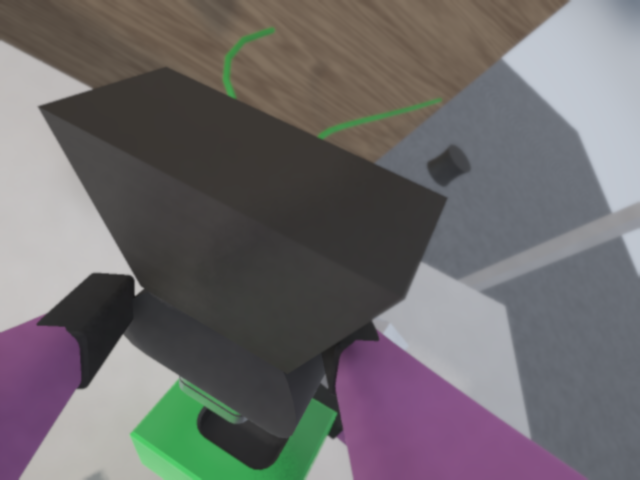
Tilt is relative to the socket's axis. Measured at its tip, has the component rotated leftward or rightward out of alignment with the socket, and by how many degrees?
Leftward, 5°
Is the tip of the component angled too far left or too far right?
Too far left
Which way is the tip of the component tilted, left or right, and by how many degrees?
Left, 5 degrees
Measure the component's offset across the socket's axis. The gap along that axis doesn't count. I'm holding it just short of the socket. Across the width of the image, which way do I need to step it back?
To the right.
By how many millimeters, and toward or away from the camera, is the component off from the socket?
4.7 mm away from the camera.
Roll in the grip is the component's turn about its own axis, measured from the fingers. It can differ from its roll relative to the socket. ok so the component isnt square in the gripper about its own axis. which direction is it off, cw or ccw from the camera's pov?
cw
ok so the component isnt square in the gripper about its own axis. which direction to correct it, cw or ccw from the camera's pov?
ccw
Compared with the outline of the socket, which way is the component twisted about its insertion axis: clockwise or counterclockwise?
It's twisted counterclockwise.
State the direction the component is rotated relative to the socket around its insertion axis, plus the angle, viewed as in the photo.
counterclockwise, 2°
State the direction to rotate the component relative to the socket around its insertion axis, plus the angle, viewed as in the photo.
clockwise, 2°
